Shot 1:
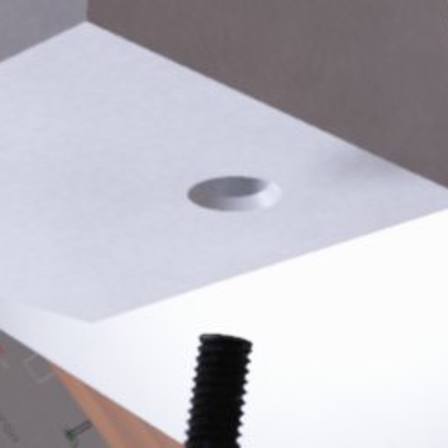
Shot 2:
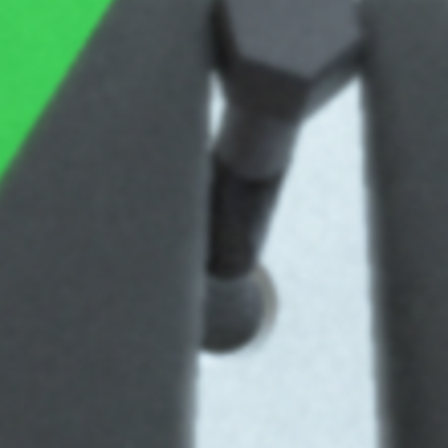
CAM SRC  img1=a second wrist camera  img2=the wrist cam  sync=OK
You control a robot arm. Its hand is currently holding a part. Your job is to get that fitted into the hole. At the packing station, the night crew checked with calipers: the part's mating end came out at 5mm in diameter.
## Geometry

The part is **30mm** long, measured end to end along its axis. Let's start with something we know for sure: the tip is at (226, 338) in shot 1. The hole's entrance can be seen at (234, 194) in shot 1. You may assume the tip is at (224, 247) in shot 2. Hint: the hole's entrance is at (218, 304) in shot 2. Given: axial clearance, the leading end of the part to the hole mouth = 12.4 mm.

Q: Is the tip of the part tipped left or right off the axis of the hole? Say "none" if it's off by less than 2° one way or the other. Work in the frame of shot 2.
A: left
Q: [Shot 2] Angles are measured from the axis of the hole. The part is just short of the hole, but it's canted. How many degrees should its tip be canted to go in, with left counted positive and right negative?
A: -9°
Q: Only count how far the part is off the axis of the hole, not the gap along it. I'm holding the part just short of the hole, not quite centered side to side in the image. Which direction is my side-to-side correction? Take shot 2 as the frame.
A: Leftward.
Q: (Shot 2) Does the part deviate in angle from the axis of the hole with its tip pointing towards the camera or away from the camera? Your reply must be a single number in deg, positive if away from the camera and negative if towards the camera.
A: -5
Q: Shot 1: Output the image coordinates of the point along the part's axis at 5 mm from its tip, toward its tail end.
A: (217, 403)
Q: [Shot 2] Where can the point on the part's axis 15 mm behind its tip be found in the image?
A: (255, 140)
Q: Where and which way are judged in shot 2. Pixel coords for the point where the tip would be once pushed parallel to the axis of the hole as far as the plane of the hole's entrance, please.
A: (228, 307)
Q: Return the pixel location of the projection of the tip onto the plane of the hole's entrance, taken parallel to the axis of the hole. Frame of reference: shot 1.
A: (226, 193)
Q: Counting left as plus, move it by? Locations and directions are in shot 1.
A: -0.7 mm
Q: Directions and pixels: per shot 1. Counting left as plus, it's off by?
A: 0.7 mm
